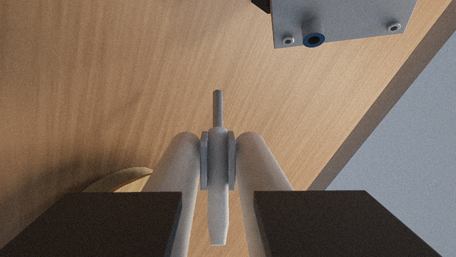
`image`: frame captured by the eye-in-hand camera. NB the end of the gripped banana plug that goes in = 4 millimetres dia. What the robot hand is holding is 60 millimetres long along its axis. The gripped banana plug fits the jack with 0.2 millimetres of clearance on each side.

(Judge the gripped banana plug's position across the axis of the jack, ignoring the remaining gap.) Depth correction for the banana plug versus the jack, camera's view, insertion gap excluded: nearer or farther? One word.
nearer
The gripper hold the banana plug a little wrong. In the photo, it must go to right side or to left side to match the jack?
Right side
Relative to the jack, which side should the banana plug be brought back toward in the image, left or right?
Right
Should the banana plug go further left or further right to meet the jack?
right
